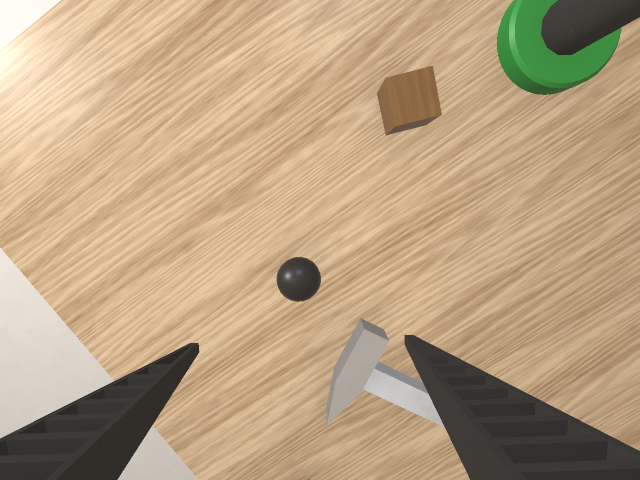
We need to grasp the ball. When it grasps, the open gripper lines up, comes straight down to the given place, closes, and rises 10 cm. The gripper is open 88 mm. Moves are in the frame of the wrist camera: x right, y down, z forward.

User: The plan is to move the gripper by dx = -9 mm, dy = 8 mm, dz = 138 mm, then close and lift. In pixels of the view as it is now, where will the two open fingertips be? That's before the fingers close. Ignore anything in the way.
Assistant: (249, 302) and (351, 298)

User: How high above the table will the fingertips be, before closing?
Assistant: 25 mm

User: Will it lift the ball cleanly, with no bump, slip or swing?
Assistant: No

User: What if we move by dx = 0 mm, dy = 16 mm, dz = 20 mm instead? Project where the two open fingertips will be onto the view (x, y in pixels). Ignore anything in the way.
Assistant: (214, 365) and (393, 358)
